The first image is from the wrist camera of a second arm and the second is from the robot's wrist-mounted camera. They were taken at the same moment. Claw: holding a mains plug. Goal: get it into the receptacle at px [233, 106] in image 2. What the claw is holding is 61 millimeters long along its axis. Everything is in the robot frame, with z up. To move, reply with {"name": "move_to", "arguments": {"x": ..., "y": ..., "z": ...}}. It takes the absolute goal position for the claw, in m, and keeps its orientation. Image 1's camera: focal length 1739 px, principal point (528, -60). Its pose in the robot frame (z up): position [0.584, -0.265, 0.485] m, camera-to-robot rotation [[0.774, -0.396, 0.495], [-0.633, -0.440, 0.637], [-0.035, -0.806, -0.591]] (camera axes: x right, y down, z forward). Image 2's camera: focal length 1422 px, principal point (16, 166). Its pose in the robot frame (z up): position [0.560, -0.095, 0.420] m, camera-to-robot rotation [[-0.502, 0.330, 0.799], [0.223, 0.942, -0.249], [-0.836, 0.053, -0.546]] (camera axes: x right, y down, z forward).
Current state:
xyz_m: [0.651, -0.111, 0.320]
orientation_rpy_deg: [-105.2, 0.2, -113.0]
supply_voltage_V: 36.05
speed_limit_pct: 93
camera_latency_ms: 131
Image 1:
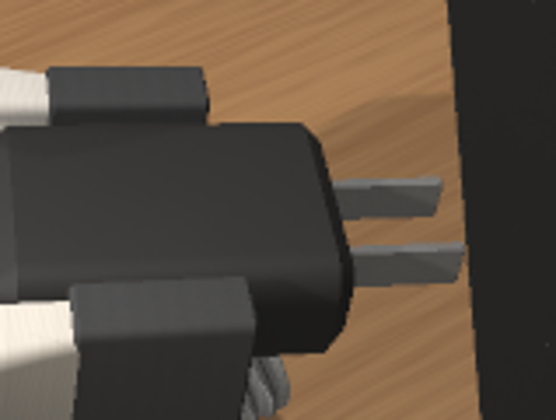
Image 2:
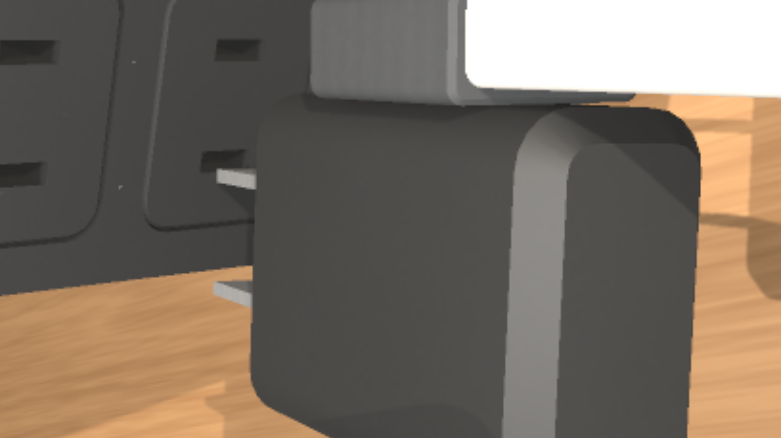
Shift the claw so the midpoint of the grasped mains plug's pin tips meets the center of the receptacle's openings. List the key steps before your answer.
Now at [0.651, -0.111, 0.320]
Move by [-0.006, -0.013, 0.002]
x: 0.651 - 0.006 = 0.645
y: -0.111 - 0.013 = -0.124
z: 0.320 + 0.002 = 0.322
So: {"name": "move_to", "arguments": {"x": 0.645, "y": -0.124, "z": 0.322}}
